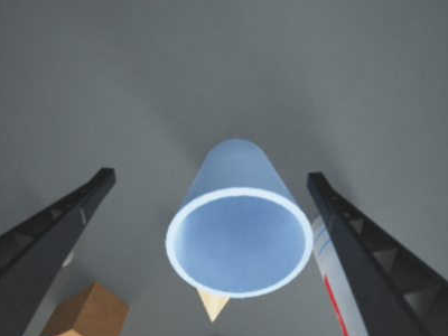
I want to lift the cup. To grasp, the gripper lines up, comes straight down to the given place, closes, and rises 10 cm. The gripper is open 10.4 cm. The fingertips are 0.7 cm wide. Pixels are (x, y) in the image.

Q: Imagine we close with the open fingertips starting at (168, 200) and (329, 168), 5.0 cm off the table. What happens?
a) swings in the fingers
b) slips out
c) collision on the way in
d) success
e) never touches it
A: d
